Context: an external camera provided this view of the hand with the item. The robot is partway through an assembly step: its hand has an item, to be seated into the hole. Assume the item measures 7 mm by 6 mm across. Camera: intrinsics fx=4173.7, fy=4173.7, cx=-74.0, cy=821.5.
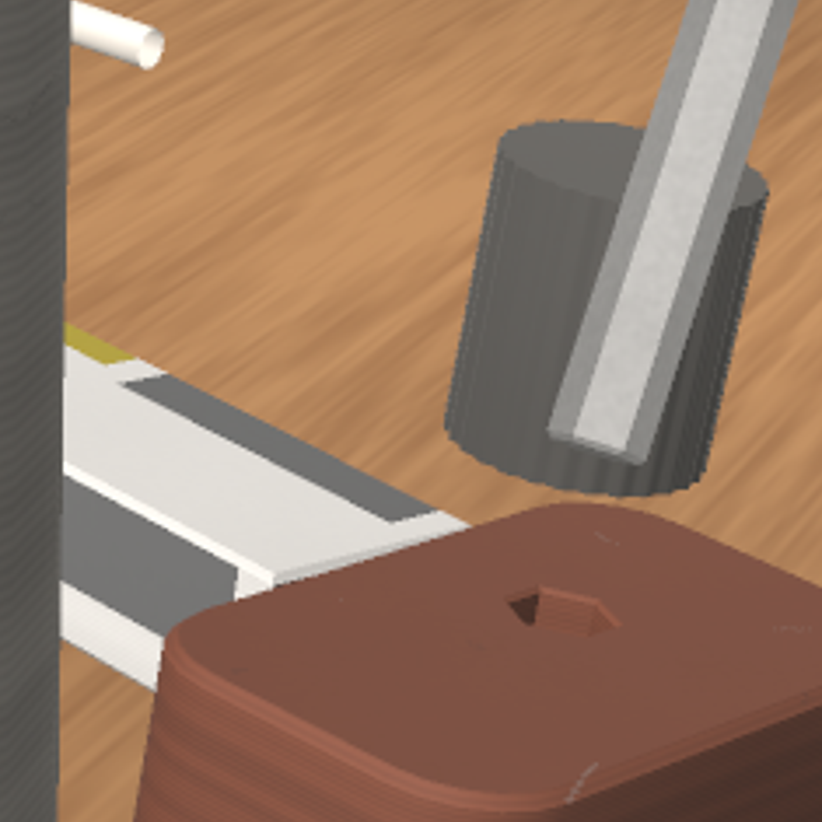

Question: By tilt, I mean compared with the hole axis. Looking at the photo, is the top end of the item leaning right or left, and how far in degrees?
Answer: Right, 6.2°
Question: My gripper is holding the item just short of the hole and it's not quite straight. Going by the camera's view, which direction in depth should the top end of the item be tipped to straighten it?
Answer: Toward the camera
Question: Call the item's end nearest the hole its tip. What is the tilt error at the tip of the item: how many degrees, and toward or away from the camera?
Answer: 24.8° toward the camera
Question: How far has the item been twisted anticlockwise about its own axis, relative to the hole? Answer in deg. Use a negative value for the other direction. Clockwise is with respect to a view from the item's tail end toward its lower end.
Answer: 3.4
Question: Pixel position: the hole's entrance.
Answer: [562, 611]
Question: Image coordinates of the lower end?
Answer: [594, 451]
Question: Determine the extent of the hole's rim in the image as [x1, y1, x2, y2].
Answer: [510, 589, 614, 633]
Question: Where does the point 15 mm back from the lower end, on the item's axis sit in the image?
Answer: [664, 238]
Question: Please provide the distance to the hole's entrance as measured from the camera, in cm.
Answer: 29.0 cm
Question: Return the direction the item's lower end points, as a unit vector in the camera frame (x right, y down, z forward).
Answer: [-0.31, 0.95, 0.05]
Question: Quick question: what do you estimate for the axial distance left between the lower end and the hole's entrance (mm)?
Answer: 12
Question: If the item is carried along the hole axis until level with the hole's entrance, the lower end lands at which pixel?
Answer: [560, 611]
